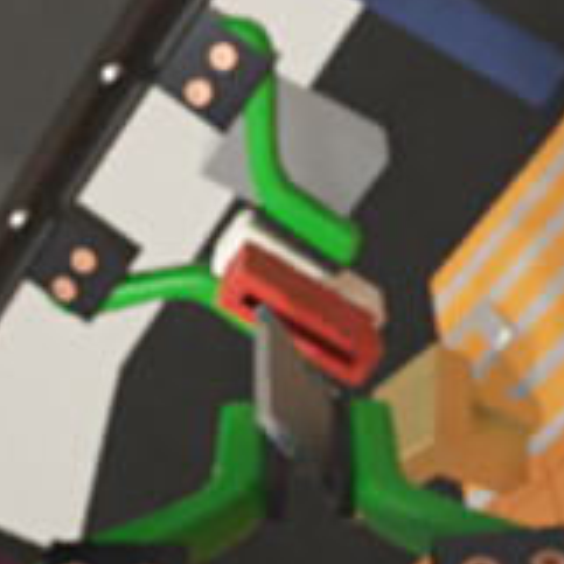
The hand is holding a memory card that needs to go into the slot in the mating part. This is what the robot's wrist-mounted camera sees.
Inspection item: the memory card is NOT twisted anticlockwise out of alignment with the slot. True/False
True

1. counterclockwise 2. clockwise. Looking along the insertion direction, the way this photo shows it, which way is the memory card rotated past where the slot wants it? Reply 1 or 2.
2

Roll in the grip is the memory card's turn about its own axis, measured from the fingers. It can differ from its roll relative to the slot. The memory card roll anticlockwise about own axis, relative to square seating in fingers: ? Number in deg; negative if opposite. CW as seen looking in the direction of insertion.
31

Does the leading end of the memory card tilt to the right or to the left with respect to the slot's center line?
left

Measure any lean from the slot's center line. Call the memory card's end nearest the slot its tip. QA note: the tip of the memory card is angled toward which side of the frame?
Left

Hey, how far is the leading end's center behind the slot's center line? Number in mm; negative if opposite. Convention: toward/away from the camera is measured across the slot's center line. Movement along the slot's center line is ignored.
0.2
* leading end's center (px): (300, 356)
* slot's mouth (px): (300, 331)
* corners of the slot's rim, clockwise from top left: (247, 289), (362, 358), (352, 370), (237, 302)
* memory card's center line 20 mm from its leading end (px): (307, 424)
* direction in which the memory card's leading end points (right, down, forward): [-0.04, -0.26, 0.97]
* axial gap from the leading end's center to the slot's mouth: 8.3 mm
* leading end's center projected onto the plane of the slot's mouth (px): (300, 332)
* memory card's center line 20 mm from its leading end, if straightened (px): (302, 426)
